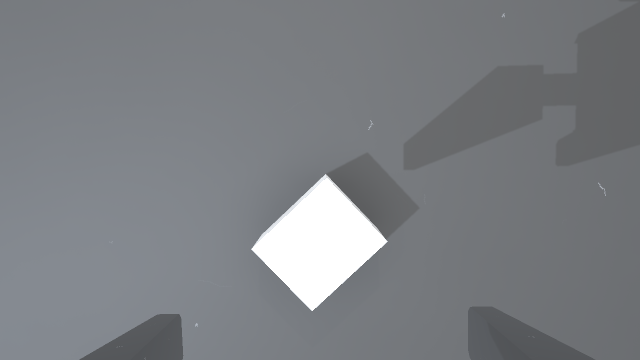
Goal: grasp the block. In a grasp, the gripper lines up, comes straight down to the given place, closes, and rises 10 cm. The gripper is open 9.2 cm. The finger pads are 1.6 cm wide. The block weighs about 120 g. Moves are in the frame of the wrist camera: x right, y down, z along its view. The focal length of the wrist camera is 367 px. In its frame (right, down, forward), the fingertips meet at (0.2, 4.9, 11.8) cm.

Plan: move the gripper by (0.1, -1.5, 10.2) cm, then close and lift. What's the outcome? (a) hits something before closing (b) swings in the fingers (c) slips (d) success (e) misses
e
